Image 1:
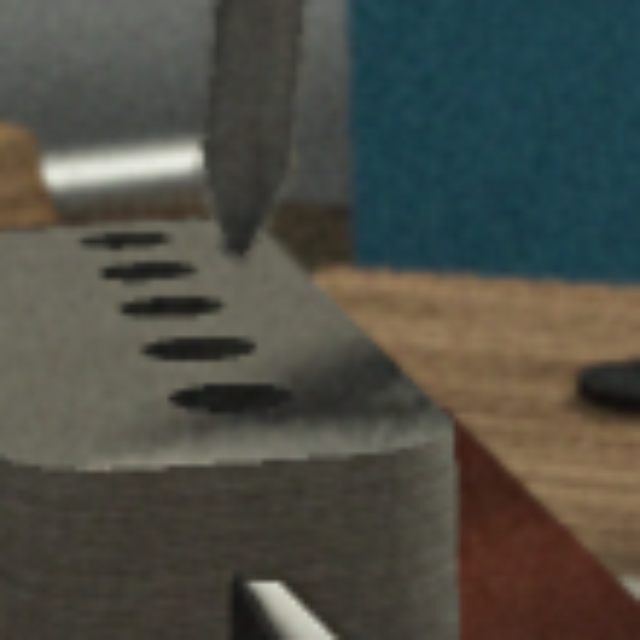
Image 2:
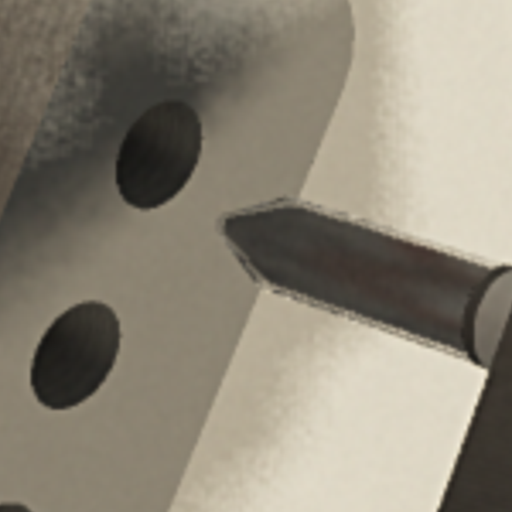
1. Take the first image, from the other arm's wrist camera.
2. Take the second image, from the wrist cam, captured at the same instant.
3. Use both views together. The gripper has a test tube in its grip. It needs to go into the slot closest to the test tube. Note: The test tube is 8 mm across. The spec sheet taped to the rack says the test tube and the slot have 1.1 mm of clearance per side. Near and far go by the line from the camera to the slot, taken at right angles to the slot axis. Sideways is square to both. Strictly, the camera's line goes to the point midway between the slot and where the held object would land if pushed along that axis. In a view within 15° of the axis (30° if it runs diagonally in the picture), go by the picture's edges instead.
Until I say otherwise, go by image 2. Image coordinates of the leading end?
(224, 224)
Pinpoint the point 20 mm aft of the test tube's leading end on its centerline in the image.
(390, 280)
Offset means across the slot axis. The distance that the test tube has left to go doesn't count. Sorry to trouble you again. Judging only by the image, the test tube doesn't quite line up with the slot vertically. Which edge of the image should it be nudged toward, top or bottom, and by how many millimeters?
Top, 2.9 mm
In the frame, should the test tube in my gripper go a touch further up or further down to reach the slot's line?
up
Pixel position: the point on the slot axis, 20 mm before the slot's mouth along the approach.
(321, 235)
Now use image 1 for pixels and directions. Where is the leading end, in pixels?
(236, 260)
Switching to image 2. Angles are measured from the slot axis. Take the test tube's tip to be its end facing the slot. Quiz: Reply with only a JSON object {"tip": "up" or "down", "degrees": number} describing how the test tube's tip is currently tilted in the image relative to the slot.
{"tip": "down", "degrees": 5.8}
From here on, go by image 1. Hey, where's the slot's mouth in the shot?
(232, 397)
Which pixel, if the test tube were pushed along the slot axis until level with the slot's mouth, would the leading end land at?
(241, 388)
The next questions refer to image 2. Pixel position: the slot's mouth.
(159, 155)
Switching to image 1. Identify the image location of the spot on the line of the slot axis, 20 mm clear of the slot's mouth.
(222, 156)
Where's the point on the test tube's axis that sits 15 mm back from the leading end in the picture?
(253, 83)
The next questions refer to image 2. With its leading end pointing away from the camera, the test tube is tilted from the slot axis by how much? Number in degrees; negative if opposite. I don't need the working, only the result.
7.1
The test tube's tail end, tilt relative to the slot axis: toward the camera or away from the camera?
Toward
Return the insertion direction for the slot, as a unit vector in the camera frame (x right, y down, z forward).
[-0.75, -0.29, 0.60]
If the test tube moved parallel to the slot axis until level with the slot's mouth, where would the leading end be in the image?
(139, 181)
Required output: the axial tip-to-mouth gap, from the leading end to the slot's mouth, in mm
10.8
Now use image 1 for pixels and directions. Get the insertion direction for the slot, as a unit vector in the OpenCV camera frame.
[0.07, 0.98, 0.18]
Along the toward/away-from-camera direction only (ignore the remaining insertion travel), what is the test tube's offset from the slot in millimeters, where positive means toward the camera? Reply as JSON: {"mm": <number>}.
{"mm": -2.9}
